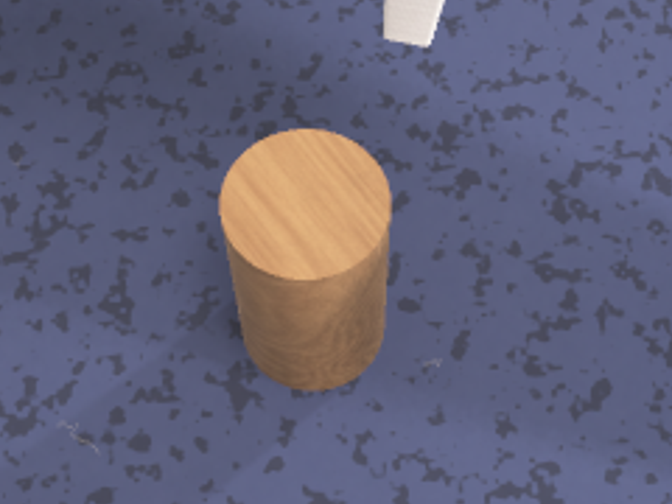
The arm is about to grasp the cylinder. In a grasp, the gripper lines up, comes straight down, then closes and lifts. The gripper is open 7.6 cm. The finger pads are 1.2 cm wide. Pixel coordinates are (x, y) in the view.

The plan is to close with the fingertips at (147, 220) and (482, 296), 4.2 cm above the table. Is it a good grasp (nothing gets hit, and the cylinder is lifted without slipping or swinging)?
Yes.
